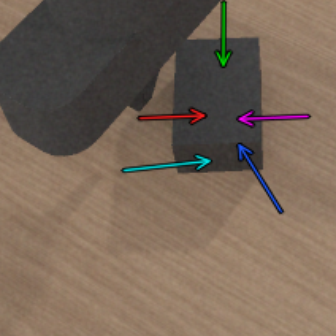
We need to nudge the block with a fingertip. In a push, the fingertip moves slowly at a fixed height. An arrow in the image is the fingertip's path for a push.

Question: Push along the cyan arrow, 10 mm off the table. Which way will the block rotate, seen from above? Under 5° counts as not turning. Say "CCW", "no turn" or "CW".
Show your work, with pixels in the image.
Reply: The push goes from (123, 170) to (209, 161).
In the image, it goes mostly right.
The center of mass is at (219, 104).
The push's line passes below the center of mass.
Pushing right, below the center of mass, turns it counterclockwise.
Answer: CCW
